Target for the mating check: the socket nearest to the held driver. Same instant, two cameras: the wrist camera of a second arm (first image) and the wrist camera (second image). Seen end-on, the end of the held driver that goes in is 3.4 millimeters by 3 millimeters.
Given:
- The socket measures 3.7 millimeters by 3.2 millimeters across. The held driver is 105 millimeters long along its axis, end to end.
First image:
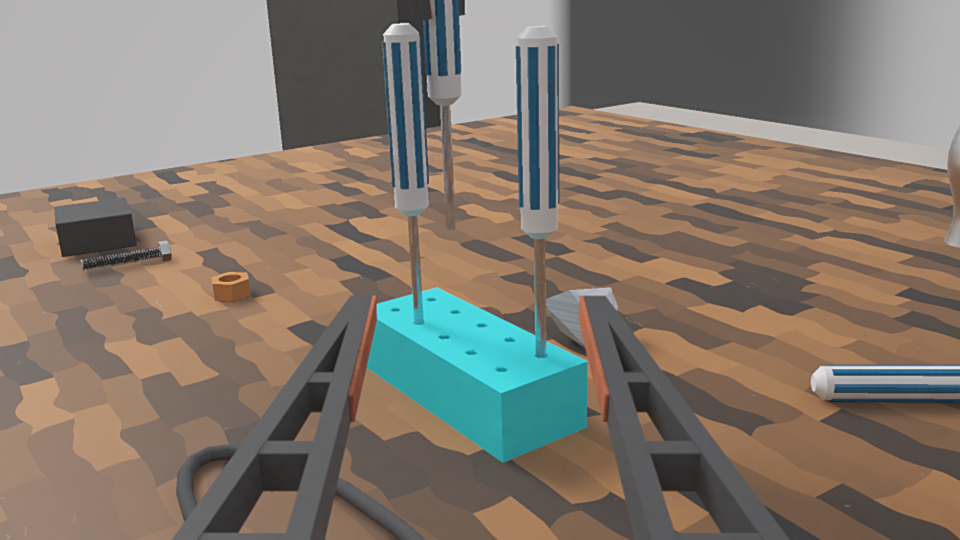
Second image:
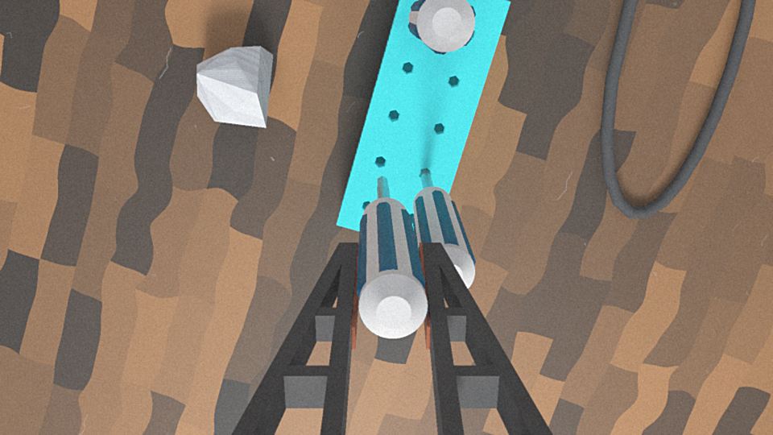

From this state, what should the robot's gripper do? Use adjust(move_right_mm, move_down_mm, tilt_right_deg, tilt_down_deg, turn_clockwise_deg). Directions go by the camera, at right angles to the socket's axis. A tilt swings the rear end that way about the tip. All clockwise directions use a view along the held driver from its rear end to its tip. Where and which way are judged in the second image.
adjust(-0.8, 0.2, -1, 1, 16)
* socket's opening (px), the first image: x=455, y=311
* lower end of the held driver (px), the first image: x=451, y=229
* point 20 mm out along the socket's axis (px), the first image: x=453, y=259
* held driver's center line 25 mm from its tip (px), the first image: x=447, y=159
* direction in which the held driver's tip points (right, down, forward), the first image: [0.03, 0.93, 0.36]
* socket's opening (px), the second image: x=380, y=161
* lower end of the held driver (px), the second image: x=382, y=181
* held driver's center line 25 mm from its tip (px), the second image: x=383, y=200
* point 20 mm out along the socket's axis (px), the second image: x=379, y=173
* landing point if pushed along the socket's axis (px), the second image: x=382, y=160
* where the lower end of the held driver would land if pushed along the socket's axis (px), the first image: x=454, y=312
